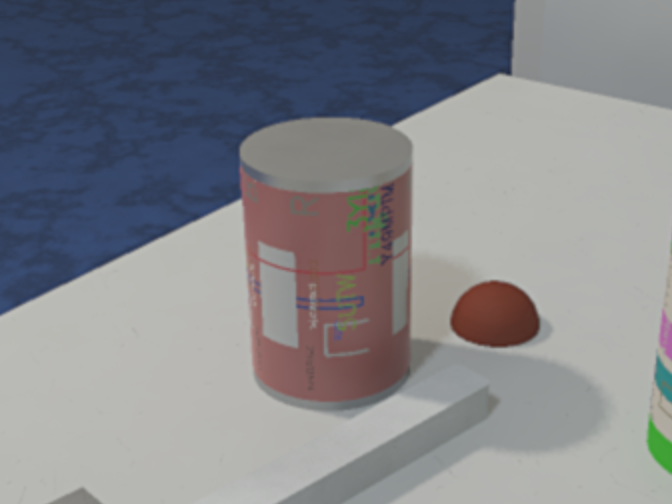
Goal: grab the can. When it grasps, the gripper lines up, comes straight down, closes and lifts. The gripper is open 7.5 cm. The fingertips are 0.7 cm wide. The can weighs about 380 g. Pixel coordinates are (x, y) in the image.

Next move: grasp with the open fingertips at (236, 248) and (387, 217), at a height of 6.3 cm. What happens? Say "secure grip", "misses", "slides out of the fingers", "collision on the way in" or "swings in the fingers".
secure grip
